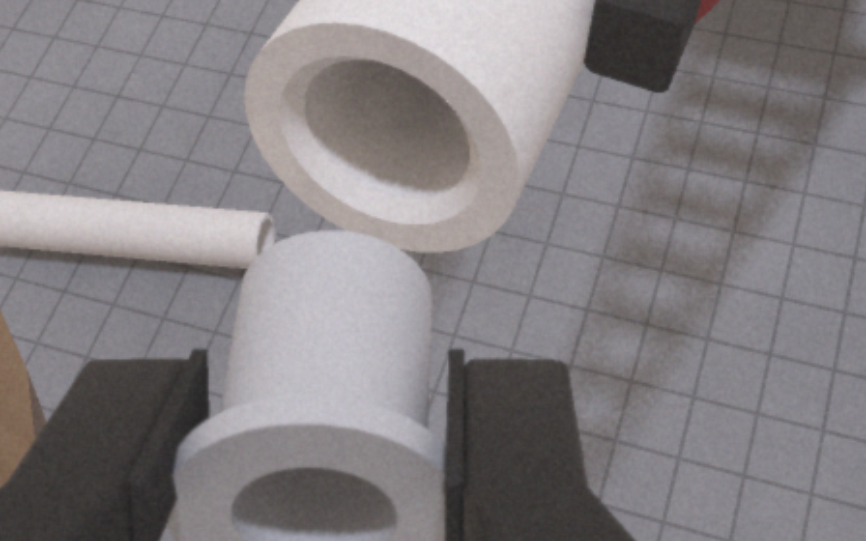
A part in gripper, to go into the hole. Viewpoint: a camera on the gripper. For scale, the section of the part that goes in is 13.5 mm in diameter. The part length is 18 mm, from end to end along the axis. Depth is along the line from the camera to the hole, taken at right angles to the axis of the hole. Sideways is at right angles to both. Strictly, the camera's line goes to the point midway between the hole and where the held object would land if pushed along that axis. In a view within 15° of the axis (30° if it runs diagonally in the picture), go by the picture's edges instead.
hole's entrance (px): [378, 143]
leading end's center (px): [336, 298]
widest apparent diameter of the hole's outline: 181 px
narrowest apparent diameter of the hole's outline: 119 px
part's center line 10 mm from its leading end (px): [324, 415]
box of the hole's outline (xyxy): [296, 71, 463, 210]
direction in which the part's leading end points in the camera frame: [0.00, -0.59, 0.81]
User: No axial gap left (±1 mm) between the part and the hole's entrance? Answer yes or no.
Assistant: no
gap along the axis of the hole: 18.3 mm
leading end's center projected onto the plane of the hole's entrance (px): [433, 131]
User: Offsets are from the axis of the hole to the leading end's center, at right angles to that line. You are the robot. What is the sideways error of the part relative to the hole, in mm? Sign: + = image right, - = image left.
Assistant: +3.3 mm
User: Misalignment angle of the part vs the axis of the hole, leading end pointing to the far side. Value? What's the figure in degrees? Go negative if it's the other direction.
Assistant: 10.2
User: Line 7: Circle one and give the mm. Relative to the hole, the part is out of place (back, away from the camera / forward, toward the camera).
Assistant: Forward, toward the camera, 4.7 mm
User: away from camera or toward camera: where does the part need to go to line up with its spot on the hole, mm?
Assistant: away from camera, 4.7 mm
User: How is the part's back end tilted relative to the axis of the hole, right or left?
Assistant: right
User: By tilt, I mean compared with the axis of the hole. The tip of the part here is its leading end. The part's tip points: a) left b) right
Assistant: a
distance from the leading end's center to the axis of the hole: 5.8 mm
